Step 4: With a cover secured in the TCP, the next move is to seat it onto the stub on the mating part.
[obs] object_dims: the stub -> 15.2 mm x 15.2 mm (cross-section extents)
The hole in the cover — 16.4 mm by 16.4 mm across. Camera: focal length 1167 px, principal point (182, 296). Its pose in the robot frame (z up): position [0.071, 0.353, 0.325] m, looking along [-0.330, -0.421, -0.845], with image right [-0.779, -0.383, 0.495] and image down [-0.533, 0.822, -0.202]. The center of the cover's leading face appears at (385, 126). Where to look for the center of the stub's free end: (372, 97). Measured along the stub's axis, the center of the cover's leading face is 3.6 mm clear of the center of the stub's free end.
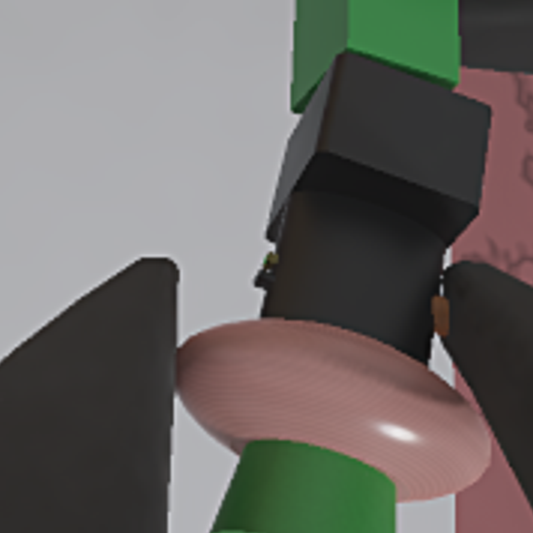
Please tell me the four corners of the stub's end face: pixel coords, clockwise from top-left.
(347, 46), (460, 82), (394, 142), (289, 112)
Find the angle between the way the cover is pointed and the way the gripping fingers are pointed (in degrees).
40.5°
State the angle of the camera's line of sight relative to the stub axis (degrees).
55.4°
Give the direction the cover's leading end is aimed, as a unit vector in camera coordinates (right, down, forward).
[0.23, -0.82, 0.52]
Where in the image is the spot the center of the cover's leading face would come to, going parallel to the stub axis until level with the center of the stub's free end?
(385, 101)
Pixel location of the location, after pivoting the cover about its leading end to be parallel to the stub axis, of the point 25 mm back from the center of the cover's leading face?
(384, 312)
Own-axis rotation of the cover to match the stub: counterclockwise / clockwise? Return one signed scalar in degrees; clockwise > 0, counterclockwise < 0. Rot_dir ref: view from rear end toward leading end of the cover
7.9
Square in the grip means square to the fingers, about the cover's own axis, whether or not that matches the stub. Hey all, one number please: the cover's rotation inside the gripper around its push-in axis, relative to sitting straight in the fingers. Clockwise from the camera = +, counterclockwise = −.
15.0°
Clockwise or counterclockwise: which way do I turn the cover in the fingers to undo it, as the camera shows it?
counterclockwise
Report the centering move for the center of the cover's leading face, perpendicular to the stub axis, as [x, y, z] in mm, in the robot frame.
[1.8, 0.6, -0.3]
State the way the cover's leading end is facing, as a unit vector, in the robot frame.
[0.09, -0.98, -0.15]
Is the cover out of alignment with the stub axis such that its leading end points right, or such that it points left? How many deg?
Right, 7.8°
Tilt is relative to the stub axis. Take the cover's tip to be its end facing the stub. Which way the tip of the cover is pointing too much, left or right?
It points too much to the right.
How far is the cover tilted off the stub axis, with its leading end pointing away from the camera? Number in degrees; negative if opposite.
8.4
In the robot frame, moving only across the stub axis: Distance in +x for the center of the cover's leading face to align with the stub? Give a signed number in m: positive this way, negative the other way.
0.0018
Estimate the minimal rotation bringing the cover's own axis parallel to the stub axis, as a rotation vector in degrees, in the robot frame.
[-1, -2, 11]
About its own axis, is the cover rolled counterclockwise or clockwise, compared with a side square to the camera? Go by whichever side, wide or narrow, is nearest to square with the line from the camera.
Clockwise
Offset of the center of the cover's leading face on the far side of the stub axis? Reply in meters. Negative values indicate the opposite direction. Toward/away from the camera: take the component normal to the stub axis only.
0.0009
